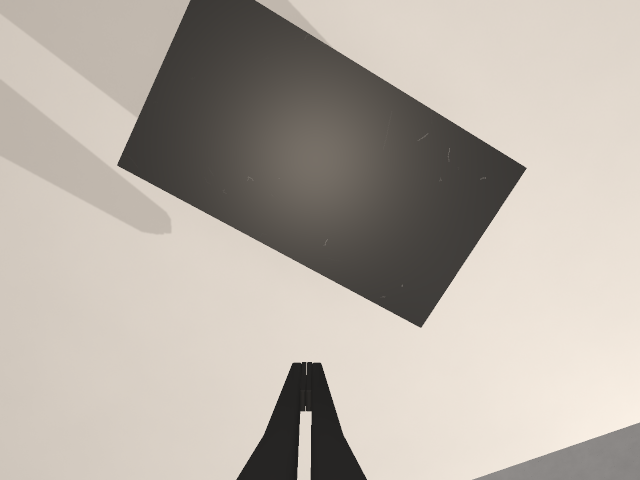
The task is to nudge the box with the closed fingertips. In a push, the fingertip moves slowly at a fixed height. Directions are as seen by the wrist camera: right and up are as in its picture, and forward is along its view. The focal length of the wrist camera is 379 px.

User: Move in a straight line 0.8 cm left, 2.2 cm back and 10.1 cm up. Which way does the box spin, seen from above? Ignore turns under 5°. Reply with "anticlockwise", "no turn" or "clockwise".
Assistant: clockwise
